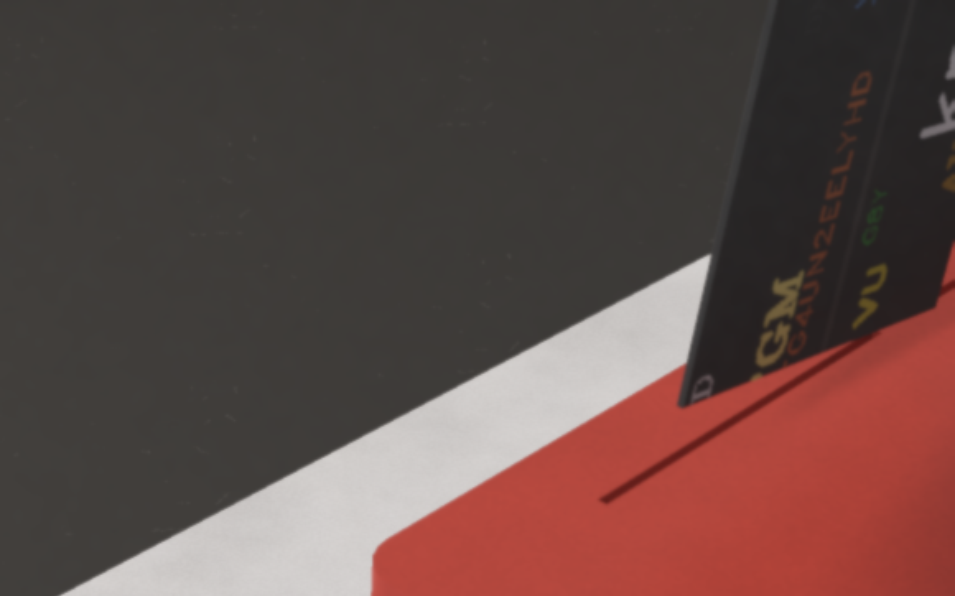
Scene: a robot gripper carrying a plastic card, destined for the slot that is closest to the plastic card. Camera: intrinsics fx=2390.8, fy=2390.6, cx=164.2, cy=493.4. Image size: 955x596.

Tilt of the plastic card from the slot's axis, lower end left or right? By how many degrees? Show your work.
Lower end at (813, 355)
30 mm back along its center line: (878, 104)
If it were straight, that would be at (850, 114)
The difference has a component of 26.8 px right
At about 9.58 px/mm, that's 26.8 / 9.58 = 2.8 mm
Its top leans asin(2.8 / 30) = 5° that way, so its lower end points left
So: 5° left
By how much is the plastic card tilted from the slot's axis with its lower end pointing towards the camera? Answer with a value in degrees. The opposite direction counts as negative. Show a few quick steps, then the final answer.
If it were straight, the plastic card would be seen about 60° from end-on
It's seen about 69° from end-on
Its top leans 69 - 60 = 9° farther from the camera, so its lower end points closer to the camera
So: 9
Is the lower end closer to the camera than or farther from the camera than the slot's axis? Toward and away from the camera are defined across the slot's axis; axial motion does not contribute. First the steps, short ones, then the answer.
Lower end at (813, 355), slot at (747, 412)
Gap along the axis ≈ 11.4 mm
Pushed straight in, it lands at (801, 438)
Its miss has a component of 19.5 px closer to the camera
Scale that way ≈ 4.46 px/mm
Offset = 19.5 / 4.46 = 4.4 mm
So: closer
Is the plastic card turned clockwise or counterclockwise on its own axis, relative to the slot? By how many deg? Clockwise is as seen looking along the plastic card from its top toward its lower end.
1° counterclockwise
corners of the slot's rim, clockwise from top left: (602, 496), (868, 331), (878, 335), (612, 501)
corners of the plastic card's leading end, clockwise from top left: (683, 404), (923, 309), (929, 311), (690, 407)
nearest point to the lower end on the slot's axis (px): (758, 329)
